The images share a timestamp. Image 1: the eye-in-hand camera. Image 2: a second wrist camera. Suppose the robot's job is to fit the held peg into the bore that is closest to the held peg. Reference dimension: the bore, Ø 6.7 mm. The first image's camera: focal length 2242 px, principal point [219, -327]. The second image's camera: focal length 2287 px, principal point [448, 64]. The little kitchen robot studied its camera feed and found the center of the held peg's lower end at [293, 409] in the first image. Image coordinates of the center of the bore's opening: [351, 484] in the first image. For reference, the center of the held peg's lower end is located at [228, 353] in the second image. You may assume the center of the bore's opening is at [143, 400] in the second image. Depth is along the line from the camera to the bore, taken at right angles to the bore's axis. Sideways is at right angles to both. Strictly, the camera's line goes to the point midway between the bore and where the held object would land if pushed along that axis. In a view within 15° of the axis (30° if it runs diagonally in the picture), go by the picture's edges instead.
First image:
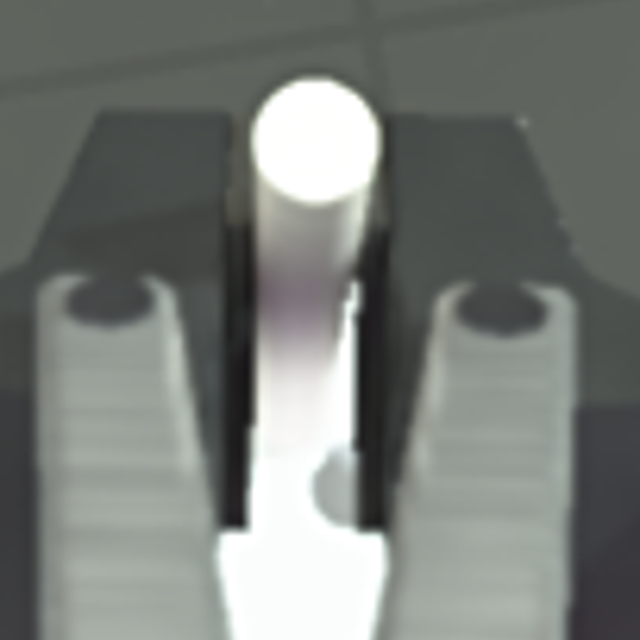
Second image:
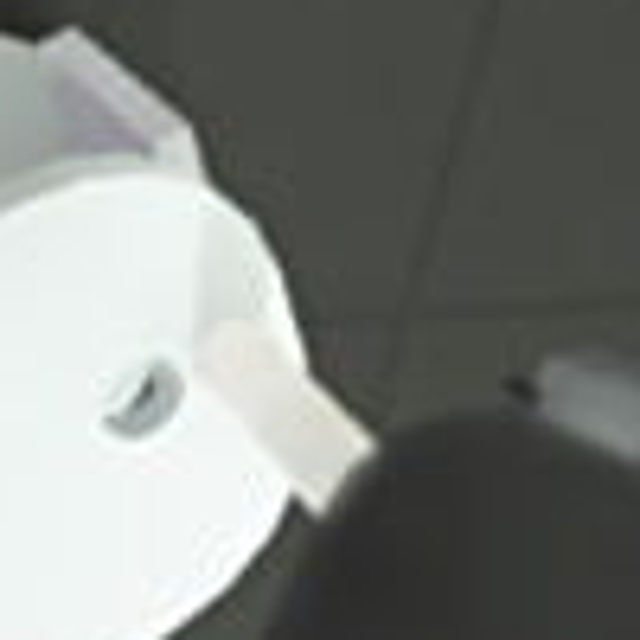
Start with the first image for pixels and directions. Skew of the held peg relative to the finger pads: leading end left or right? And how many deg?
Left, 1°

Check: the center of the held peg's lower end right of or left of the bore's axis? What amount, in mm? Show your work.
Leading end at [293, 409], bore at [351, 484]
Gap along the axis ≈ 0.3 mm
Pushed straight in, it lands at [293, 410]
Its miss has a component of 56.8 px left
Scale that way ≈ 12.97 px/mm
Offset = 56.8 / 12.97 = 4.4 mm
Answer: Left, 4.4 mm

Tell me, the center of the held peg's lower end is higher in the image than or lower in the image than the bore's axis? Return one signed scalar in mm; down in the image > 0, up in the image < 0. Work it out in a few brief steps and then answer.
Leading end at [293, 409], bore at [351, 484]
Gap along the axis ≈ 0.3 mm
Pushed straight in, it lands at [293, 410]
Its miss has a component of 75.3 px up in the image
Scale that way ≈ 13.53 px/mm
Offset = 75.3 / 13.53 = 5.6 mm
Answer: -5.6

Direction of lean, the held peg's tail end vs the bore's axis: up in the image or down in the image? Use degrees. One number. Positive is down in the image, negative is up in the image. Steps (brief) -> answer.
Leading end at [293, 409]
50 mm back along its center line: [308, 231]
If it were straight, that would be at [260, 246]
The difference has a component of 15.4 px up in the image
At about 17.17 px/mm, that's 15.4 / 17.17 = 0.9 mm
Its tail end leans asin(0.9 / 50) = 1° that way, so its leading end points down in the image
Answer: -1
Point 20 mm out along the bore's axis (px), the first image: [347, 438]
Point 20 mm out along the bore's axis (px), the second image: [288, 551]
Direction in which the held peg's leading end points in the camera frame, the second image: [-0.56, -0.45, 0.70]
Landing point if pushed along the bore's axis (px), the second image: [226, 351]
